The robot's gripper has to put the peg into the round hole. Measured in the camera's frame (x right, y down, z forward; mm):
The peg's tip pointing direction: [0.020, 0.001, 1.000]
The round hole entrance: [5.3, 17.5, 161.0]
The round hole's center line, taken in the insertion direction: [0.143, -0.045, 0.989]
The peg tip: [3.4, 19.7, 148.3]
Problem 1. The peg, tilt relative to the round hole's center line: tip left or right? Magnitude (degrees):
Left, 7 degrees

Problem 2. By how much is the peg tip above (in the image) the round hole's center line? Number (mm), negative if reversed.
-1.6

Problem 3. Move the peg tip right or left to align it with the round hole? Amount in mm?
Right, 0.1 mm

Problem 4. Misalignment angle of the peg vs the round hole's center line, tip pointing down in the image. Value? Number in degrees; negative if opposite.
3
